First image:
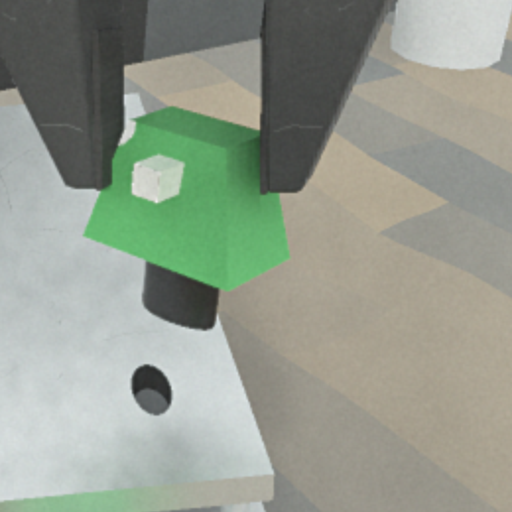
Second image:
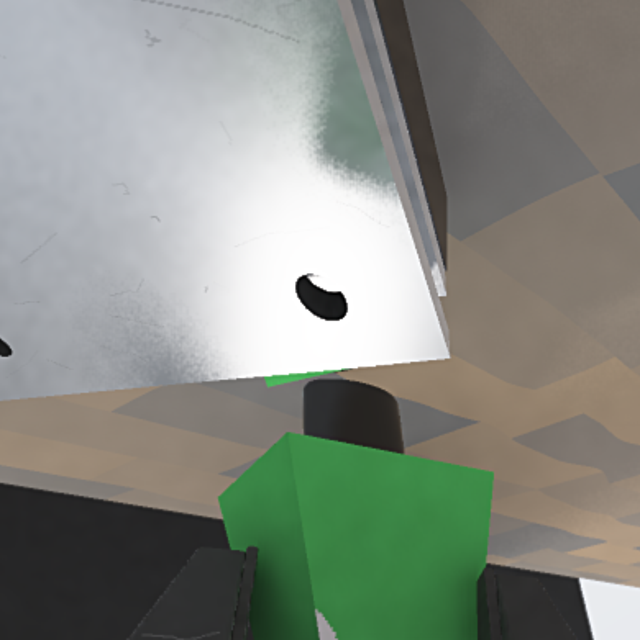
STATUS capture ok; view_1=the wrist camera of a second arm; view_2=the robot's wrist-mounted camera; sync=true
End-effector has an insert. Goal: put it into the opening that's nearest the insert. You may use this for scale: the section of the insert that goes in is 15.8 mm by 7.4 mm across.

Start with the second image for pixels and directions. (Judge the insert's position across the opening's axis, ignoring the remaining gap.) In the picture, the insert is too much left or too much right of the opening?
Too much right

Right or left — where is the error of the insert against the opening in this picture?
Right

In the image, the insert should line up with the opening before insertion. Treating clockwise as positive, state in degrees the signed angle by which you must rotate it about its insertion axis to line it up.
+44°

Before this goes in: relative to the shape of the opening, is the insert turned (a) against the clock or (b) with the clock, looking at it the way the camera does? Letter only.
a

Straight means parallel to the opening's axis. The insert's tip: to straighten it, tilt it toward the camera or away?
Toward, by 8°.

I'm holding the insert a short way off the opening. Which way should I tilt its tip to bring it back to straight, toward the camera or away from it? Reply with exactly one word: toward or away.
toward

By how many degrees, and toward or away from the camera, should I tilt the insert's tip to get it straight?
8 degrees, toward the camera.

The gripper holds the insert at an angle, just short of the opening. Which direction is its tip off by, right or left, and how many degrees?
Left, 5 degrees

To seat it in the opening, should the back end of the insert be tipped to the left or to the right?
left

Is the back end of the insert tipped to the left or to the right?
right

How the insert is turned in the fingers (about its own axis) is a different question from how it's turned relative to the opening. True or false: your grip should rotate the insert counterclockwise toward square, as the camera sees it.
True

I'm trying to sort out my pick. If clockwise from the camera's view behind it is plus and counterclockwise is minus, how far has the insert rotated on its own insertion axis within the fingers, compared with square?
24°

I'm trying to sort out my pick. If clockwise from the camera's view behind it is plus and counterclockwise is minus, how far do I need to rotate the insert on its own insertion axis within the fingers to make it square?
-24°

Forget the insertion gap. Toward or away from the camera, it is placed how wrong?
Too much toward the camera
